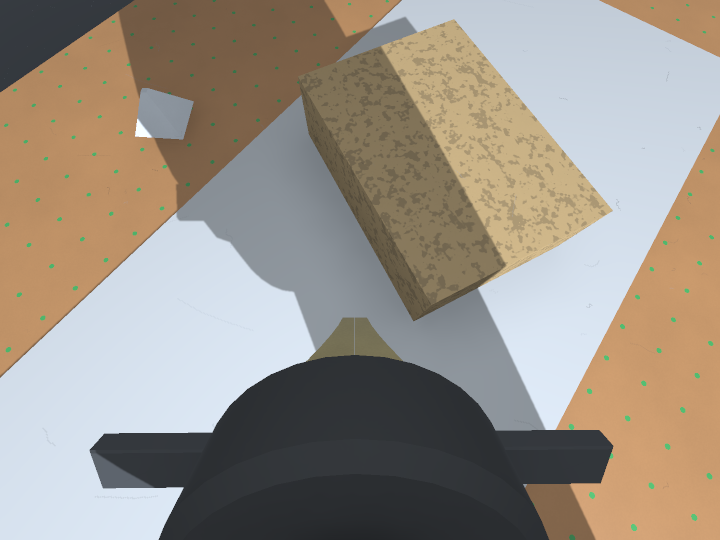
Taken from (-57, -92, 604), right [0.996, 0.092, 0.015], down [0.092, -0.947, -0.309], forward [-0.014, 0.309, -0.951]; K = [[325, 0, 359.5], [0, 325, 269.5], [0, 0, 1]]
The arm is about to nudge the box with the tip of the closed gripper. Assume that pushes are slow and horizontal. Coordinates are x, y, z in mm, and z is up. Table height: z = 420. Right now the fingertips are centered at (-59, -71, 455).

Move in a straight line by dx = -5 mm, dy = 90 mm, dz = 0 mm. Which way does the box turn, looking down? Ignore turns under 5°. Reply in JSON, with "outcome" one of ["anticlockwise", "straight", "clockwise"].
{"outcome": "clockwise"}
